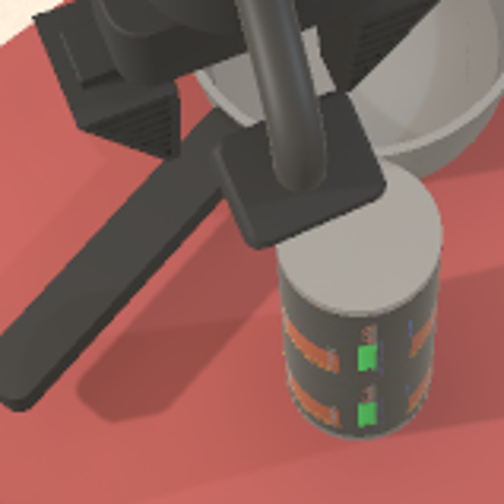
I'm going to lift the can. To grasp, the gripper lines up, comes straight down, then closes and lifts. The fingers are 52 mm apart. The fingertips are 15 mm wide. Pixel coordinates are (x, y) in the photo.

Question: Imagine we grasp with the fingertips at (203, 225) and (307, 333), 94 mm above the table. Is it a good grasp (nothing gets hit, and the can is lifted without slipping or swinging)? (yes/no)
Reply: no
